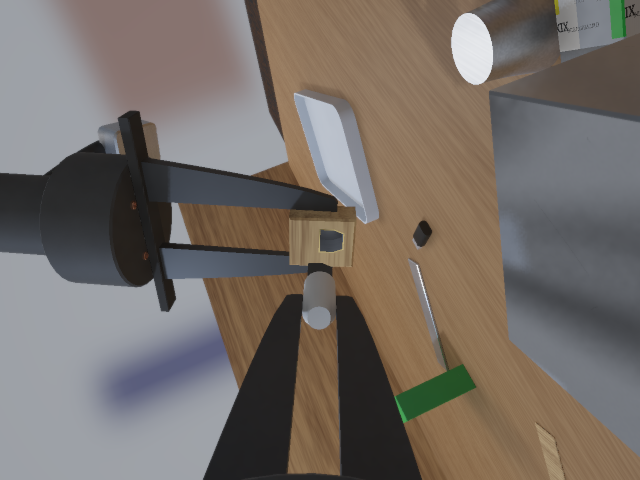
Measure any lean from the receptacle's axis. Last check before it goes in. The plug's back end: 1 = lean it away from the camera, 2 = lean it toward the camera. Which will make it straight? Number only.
1
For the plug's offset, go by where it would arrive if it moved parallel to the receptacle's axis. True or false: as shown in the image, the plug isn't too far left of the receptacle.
False
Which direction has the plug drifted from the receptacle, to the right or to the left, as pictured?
It has drifted to the left.
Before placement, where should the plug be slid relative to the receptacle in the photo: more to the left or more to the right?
It should be slid more to the right.
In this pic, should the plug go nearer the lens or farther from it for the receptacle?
Nearer
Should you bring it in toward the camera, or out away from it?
In toward the camera
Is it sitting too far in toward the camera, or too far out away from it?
Too far out away from it
